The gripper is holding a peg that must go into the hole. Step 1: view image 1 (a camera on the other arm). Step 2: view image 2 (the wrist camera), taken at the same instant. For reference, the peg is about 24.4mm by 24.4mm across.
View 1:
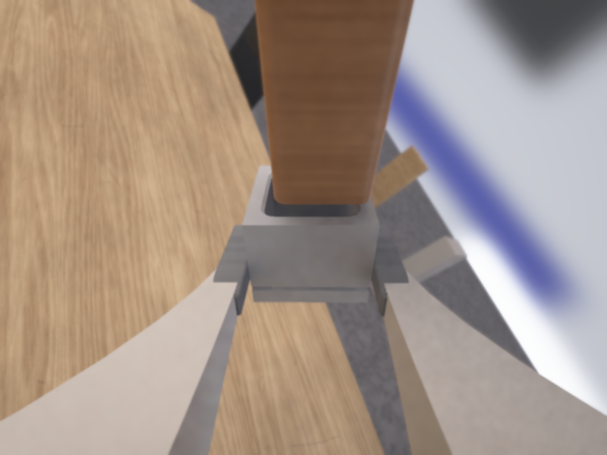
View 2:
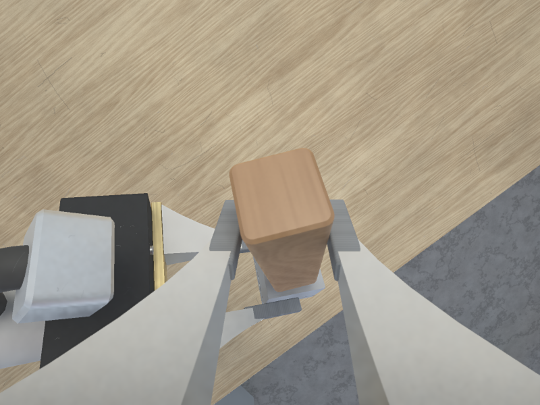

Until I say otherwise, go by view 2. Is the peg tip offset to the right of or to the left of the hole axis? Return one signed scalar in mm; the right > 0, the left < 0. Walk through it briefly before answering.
Tip at [291, 266], hole at [290, 264]
Gap along the axis ≈ 6.1 mm
Pushed straight in, it lands at [288, 269]
Its miss has a component of 1.8 px to the left
Scale that way ≈ 1.68 px/mm
Offset = 1.8 / 1.68 = 1.1 mm
=> -1.1
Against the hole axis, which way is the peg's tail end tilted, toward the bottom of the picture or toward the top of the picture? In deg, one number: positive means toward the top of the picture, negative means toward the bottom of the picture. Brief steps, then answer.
Tip at [291, 266]
50 mm back along its center line: [286, 240]
If it were straight, that would be at [315, 233]
The difference has a component of 7.7 px toward the bottom of the picture
At about 2.29 px/mm, that's 7.7 / 2.29 = 3.4 mm
Its tail end leans asin(3.4 / 50) = 4° that way, so its tip points toward the top of the picture
=> -4
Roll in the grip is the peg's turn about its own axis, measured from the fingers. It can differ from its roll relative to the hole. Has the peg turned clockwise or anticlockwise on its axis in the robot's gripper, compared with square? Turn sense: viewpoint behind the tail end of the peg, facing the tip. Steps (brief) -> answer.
Across its tip, its midline runs from [271, 271] to [310, 261]
Square in the fingers, that would run from [271, 266] to [310, 266]
So it's rolled about 14° anticlockwise
=> anticlockwise
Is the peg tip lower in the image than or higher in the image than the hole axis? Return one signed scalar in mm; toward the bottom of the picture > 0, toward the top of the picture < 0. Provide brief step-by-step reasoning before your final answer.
Tip at [291, 266], hole at [290, 264]
Gap along the axis ≈ 6.1 mm
Pushed straight in, it lands at [288, 269]
Its miss has a component of 5.1 px toward the bottom of the picture
Scale that way ≈ 1.69 px/mm
Offset = 5.1 / 1.69 = 3.0 mm
=> +3.0
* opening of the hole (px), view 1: [310, 191]
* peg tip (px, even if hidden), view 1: [320, 174]
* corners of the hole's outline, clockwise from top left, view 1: [271, 171], [349, 171], [358, 215], [262, 214]
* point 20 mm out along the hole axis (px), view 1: [310, 121]
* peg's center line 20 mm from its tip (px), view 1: [324, 107]
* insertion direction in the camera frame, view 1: [0.01, 0.81, 0.59]
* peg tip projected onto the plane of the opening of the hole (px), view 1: [320, 193]
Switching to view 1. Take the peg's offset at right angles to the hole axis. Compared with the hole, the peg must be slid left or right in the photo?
Left
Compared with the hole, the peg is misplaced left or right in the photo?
Right
